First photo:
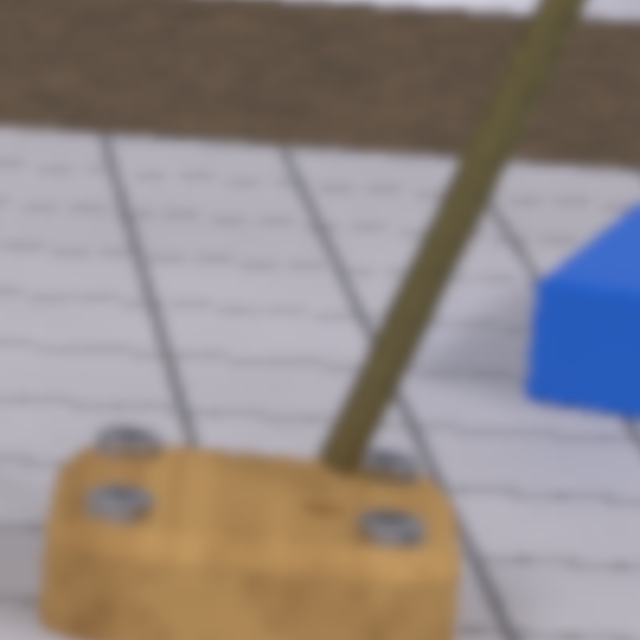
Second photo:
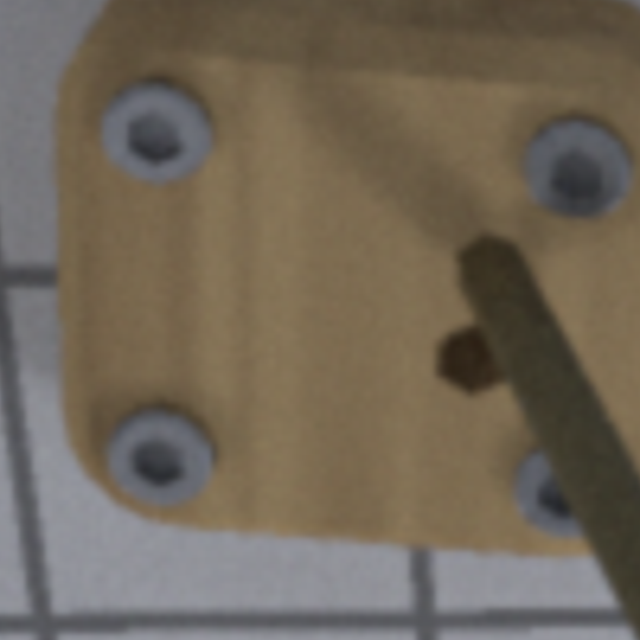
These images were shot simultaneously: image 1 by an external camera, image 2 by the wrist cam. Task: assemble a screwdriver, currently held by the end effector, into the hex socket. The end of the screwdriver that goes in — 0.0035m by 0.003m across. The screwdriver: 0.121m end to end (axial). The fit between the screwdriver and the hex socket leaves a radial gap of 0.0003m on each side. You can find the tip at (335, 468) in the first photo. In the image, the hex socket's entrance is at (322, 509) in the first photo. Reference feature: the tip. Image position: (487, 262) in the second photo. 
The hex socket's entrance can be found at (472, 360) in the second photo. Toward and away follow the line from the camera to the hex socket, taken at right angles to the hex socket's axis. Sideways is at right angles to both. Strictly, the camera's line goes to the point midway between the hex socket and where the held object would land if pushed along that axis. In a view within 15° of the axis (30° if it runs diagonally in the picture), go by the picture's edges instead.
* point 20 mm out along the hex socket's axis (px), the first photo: (345, 252)
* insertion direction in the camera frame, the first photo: [-0.08, 0.99, 0.13]
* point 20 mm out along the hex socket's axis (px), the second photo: (409, 549)
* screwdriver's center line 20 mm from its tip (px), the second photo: (583, 448)
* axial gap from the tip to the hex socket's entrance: 2 mm
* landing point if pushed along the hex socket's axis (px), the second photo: (491, 249)
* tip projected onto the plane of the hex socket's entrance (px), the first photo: (333, 489)
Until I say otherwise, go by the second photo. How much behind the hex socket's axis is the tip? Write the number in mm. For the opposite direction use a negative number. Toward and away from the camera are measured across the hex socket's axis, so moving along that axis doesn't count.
-6
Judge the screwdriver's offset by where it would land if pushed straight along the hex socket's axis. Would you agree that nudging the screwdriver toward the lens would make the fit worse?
Yes
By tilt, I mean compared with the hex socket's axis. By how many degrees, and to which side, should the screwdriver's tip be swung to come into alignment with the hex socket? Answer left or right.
20 degrees, right
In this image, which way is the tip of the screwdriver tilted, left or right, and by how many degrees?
Left, 20 degrees
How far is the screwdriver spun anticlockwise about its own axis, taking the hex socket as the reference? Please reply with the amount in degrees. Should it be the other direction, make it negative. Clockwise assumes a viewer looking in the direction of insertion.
8
